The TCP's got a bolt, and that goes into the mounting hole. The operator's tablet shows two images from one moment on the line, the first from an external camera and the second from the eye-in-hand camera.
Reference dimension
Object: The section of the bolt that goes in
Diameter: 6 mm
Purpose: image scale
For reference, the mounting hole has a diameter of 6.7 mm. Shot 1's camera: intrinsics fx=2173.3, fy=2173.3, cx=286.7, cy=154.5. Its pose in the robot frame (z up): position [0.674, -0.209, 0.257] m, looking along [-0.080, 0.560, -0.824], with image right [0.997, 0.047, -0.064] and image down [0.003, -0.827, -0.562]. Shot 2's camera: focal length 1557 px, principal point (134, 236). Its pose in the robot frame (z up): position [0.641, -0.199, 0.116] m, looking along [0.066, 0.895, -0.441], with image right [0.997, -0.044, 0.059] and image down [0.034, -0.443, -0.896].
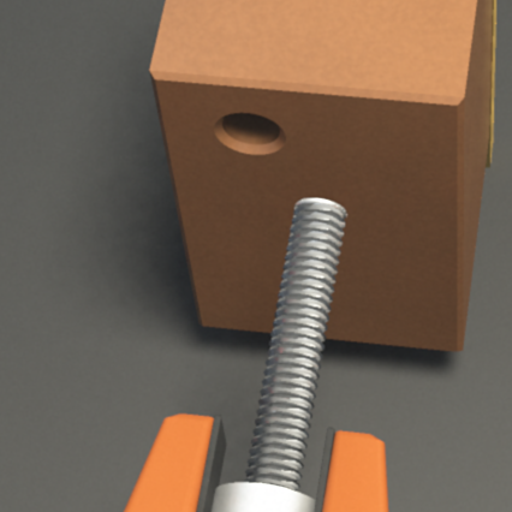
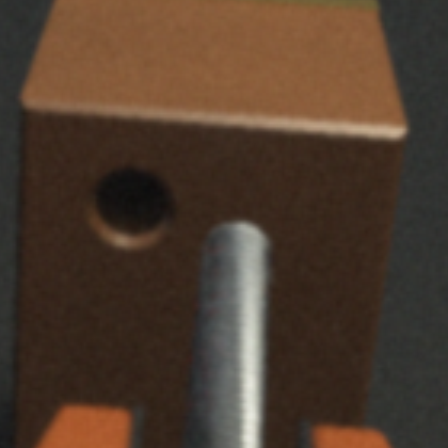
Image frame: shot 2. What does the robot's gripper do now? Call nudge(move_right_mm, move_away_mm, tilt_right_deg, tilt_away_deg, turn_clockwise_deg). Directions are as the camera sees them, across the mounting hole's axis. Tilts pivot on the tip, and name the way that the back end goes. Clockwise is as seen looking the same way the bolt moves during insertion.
nudge(-9.7, 1.5, 2, -9, 0)
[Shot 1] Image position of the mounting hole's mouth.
(250, 133)
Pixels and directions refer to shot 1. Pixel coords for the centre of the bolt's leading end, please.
(321, 208)
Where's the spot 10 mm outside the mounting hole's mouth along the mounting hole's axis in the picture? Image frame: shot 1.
(235, 207)
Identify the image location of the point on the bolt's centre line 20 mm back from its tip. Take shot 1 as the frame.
(290, 379)
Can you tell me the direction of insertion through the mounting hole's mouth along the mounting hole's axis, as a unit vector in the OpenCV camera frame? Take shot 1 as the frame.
[0.15, -0.82, 0.55]
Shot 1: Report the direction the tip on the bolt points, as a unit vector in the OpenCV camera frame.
[0.17, -0.89, 0.41]
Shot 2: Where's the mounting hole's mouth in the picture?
(131, 208)
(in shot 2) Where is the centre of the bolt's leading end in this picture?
(237, 249)
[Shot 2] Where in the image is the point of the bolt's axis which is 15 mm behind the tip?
(228, 358)
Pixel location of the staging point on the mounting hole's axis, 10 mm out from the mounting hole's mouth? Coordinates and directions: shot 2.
(124, 256)
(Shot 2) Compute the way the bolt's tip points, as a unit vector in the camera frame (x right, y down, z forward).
[0.10, -0.56, 0.82]
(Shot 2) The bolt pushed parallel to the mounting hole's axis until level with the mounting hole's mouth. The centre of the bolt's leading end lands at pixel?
(237, 200)
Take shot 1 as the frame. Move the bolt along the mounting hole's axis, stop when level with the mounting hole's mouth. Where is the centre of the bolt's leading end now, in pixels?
(333, 133)
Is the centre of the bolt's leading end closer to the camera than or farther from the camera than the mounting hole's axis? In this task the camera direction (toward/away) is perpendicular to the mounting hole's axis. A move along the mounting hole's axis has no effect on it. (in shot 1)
closer
